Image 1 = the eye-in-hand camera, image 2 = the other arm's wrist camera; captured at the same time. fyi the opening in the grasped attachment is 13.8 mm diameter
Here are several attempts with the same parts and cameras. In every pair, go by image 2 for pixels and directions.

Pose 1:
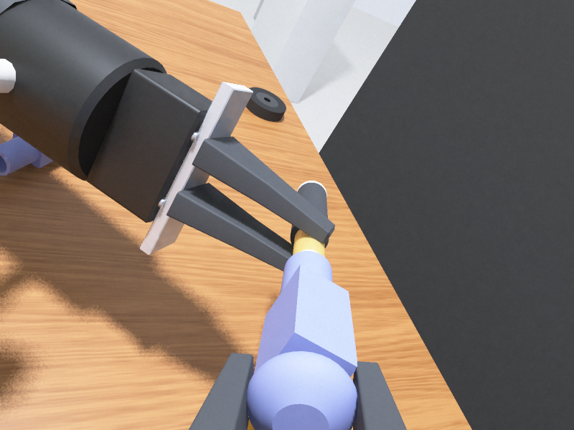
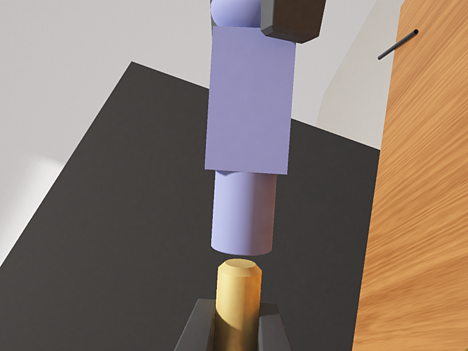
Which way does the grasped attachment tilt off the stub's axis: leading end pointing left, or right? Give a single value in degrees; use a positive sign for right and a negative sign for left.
0.0
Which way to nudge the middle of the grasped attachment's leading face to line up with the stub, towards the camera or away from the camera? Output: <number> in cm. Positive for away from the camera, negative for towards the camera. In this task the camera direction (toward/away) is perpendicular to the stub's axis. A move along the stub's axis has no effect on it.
0.0
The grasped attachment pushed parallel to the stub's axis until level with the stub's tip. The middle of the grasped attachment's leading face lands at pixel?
(240, 263)

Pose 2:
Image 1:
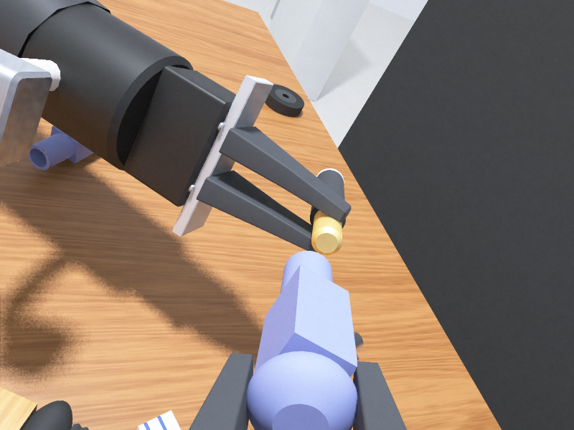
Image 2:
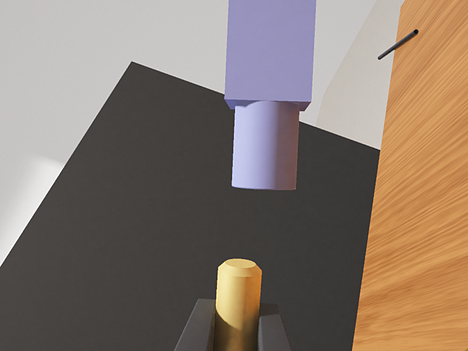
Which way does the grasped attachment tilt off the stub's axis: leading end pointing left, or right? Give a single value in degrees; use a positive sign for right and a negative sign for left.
1.2
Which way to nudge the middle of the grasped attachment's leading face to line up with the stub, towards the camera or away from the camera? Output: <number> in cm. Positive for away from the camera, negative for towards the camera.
0.5
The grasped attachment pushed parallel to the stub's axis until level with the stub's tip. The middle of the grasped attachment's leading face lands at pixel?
(258, 269)
